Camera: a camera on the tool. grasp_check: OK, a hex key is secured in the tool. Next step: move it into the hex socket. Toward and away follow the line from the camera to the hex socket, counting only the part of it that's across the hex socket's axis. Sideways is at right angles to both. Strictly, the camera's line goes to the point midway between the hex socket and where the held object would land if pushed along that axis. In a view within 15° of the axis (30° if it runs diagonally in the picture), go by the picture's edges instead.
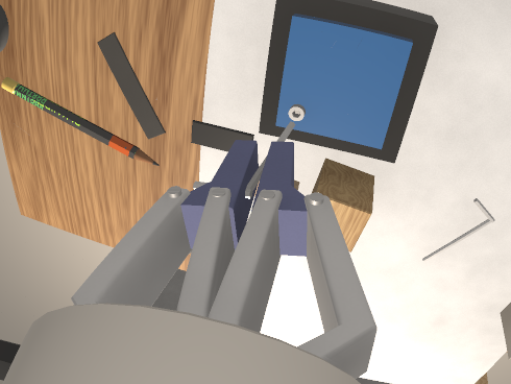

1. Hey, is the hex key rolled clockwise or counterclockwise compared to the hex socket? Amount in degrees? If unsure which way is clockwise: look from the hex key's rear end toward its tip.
Can't tell exactly from this view: somewhere between 27° clockwise and 12° counterclockwise. I'd look again from closer, or from another side.
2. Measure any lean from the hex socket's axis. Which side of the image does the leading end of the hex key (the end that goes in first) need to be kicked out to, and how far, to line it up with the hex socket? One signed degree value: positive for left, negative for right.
4°
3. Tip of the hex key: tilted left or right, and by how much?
Right by 4°
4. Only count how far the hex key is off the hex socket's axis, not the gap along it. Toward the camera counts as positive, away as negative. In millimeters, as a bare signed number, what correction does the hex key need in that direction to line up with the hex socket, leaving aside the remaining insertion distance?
1.1
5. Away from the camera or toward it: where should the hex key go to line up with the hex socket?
Toward it
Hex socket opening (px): (296, 114)
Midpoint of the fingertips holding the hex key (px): (265, 161)
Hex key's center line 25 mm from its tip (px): (275, 148)
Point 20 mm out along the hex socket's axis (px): (287, 132)
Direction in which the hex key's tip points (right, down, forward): [0.18, -0.62, 0.76]
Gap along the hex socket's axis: 9.6 mm
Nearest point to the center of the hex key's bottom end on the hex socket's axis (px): (292, 122)
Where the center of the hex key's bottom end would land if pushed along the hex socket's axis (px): (296, 116)
